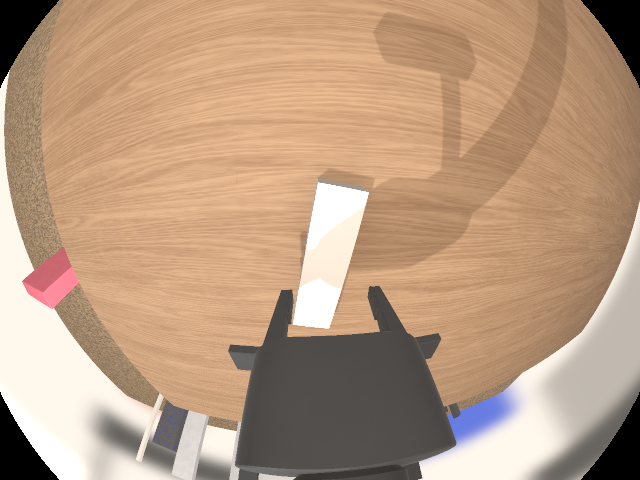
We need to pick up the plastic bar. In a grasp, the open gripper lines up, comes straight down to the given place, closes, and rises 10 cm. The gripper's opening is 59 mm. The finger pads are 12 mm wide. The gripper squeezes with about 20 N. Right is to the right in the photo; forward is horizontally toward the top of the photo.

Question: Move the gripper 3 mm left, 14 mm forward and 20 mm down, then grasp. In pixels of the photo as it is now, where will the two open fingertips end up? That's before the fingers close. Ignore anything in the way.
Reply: (290, 266) and (361, 263)

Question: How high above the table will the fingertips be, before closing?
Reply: 10 mm

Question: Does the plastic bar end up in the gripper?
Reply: Yes

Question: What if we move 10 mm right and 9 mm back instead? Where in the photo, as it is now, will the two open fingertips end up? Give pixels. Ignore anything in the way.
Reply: (305, 303) and (378, 299)
